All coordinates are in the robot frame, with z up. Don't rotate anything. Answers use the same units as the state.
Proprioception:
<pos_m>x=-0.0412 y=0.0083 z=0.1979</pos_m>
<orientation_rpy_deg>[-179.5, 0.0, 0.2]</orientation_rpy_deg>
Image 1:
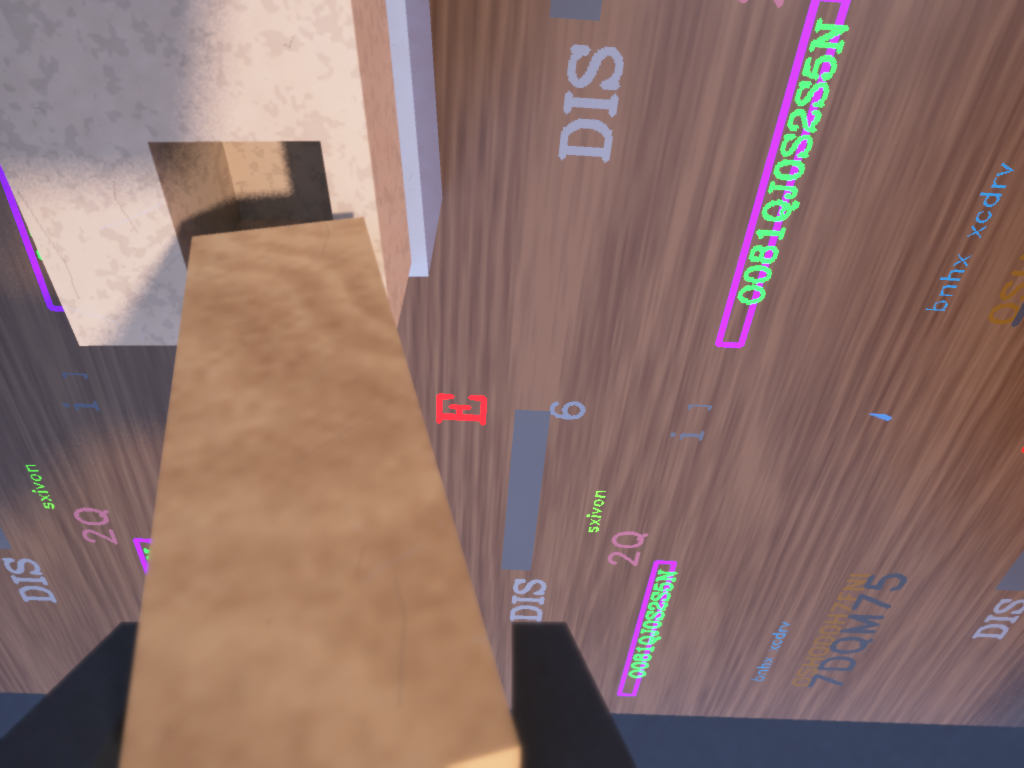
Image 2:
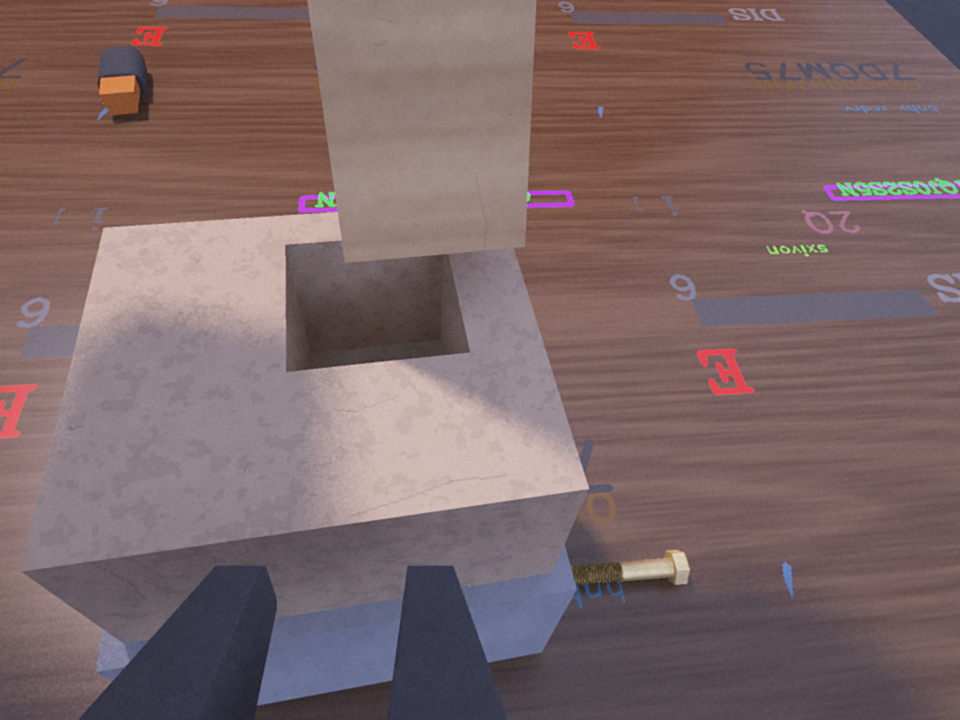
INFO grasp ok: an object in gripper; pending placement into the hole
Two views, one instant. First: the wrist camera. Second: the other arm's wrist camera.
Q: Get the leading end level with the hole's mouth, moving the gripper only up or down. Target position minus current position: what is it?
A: x=0.0000 y=0.0000 z=-0.0121

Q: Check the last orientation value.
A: [-179.5, 0.0, 0.2]

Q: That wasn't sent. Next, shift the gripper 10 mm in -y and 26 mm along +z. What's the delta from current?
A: x=0.0000 y=-0.0100 z=0.0260
